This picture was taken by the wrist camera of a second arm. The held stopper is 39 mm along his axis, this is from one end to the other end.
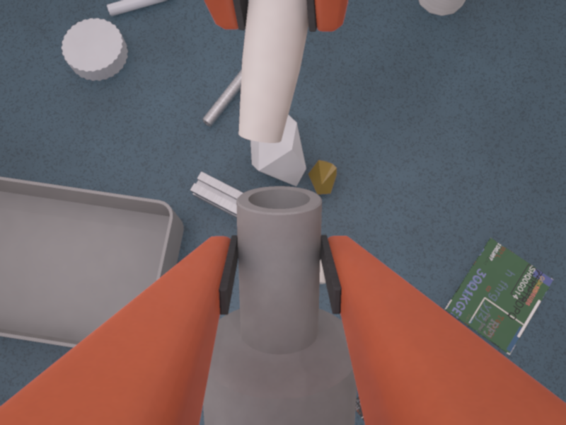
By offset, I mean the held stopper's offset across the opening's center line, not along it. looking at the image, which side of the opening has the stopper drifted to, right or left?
left
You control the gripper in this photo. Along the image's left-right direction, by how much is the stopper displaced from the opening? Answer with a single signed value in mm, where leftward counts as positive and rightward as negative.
+5.0 mm
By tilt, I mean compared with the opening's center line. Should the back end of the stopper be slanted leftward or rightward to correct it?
It should be slanted leftward.
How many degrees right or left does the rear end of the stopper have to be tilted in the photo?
9° left.
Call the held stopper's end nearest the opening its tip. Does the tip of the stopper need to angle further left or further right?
Further right
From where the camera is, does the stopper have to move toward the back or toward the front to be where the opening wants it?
front
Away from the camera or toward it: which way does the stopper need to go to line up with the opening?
toward
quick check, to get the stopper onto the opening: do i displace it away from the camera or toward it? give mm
toward the camera, 13.4 mm
